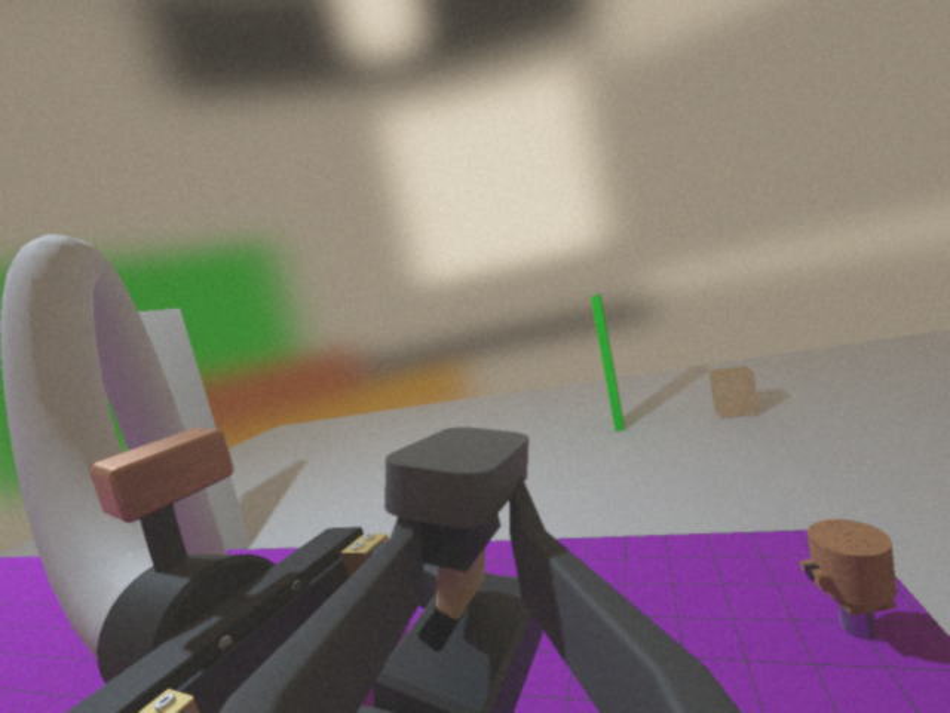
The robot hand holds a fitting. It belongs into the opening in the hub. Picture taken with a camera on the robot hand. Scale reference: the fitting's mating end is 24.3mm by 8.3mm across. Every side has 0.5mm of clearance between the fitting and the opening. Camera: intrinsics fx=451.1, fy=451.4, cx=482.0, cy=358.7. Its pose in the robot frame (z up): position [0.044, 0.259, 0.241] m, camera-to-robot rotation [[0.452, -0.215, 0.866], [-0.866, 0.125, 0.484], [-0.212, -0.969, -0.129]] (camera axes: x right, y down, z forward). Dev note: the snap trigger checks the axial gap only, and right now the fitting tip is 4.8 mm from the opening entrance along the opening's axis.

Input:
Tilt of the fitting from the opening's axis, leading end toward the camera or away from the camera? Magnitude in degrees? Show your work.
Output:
If it were straight, the fitting would be seen about 51° from end-on
It's seen about 59° from end-on
Its tail end leans 59 - 51 = 8° away from the camera, so its leading end points toward the camera
Final answer: toward, 8°

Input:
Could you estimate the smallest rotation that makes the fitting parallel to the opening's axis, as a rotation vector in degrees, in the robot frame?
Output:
[1, -9, -2]

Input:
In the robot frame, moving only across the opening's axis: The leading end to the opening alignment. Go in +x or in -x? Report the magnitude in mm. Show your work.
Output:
Move right ≈ -4.7 mm, along [0.54, -0.82, -0.18]
Move away from the camera ≈ -2.6 mm, along [0.84, 0.53, 0.08]
x: -4.7 × 0.54 + -2.6 × 0.84 = -4.7 mm
Final answer: -x, 4.7 mm

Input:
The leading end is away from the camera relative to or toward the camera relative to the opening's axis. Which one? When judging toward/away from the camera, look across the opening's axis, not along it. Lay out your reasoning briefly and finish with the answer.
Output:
Leading end at [460, 595], opening at [446, 616]
Gap along the axis ≈ 4.8 mm
Pushed straight in, it lands at [460, 608]
Its miss has a component of 6.2 px away from the camera
Scale that way ≈ 2.38 px/mm
Offset = 6.2 / 2.38 = 2.6 mm
Final answer: away

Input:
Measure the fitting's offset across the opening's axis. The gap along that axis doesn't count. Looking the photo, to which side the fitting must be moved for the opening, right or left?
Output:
Left

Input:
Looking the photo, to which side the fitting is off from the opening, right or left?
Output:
Right

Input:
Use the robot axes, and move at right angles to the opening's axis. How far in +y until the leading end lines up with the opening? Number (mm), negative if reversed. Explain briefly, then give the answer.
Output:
Move right ≈ -4.7 mm, along [0.54, -0.82, -0.18]
Move away from the camera ≈ -2.6 mm, along [0.84, 0.53, 0.08]
y: -4.7 × -0.82 + -2.6 × 0.53 = 2.5 mm
Final answer: 2.5

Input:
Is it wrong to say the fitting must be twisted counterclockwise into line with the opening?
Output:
Yes

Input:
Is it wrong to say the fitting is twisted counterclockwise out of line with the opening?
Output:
No

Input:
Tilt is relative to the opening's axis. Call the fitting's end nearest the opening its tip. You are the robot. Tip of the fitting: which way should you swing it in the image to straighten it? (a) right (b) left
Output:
a

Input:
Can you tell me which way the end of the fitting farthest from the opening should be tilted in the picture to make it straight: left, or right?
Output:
Left
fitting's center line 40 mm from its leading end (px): [464, 469]
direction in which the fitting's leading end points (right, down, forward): [-0.03, 1.00, 0.05]
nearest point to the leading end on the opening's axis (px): [445, 602]
